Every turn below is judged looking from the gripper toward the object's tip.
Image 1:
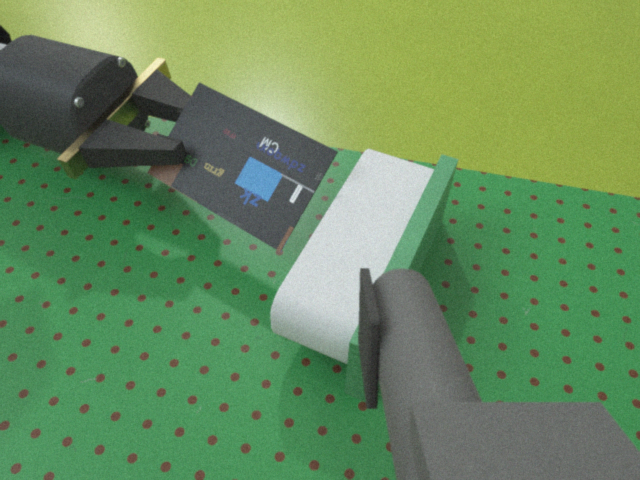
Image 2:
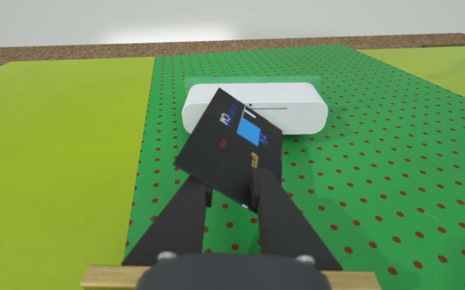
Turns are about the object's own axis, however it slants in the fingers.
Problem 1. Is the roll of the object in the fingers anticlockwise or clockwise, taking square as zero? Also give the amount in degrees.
30° clockwise
